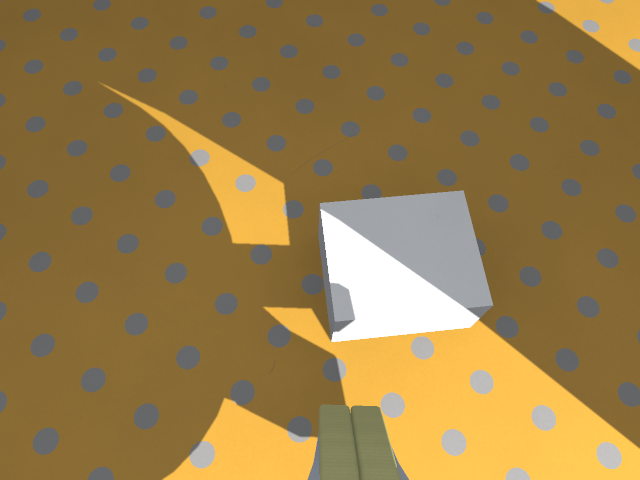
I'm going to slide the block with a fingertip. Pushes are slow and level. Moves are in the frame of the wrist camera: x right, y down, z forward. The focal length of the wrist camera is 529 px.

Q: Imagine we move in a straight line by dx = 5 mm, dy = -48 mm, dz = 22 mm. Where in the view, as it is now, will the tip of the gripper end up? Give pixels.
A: (362, 241)

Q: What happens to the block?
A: It slides, and turns clockwise by about 40° (seen from above).
